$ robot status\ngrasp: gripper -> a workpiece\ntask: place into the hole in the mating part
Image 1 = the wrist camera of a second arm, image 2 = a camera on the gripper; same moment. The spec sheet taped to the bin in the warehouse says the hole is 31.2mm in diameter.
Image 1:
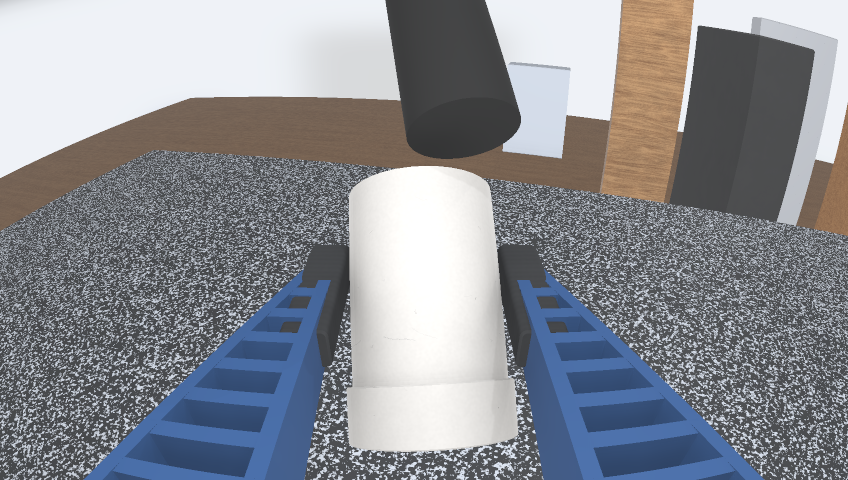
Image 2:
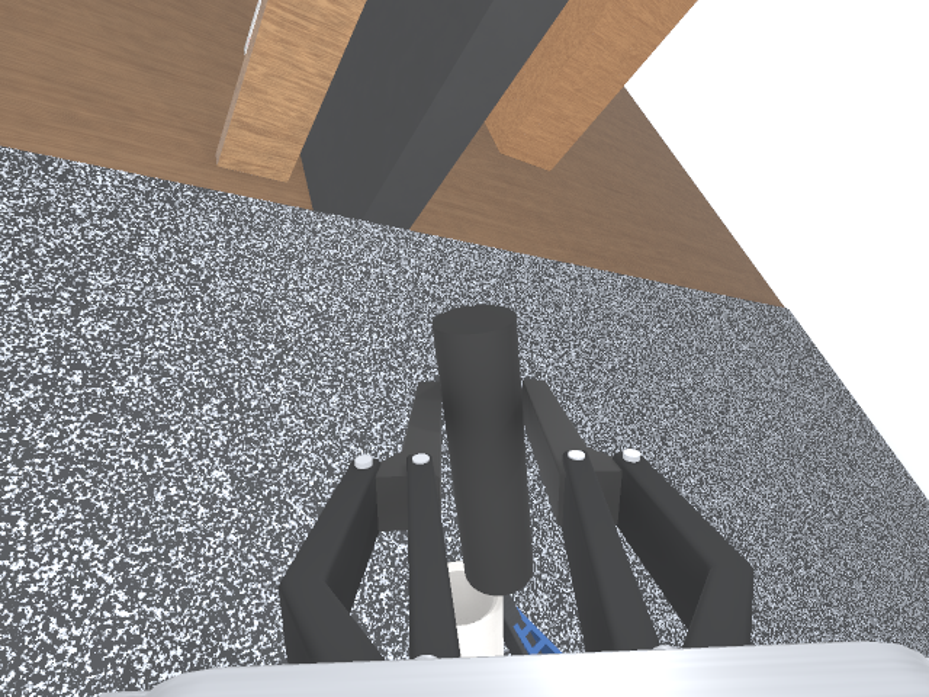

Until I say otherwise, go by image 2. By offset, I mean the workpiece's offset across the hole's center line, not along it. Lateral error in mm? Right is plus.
18 mm
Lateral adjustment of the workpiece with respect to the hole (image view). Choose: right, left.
Left
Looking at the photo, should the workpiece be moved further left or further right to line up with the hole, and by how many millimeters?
Further left, 18 mm
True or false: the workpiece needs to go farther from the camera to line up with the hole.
False
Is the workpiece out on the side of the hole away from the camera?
Yes
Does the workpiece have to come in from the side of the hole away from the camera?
Yes
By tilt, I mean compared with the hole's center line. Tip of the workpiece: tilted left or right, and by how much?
Right by 4°
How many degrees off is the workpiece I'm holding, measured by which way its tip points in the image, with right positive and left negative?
4°
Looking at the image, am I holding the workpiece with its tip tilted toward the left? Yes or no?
No
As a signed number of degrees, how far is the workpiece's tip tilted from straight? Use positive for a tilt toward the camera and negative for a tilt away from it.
-4°
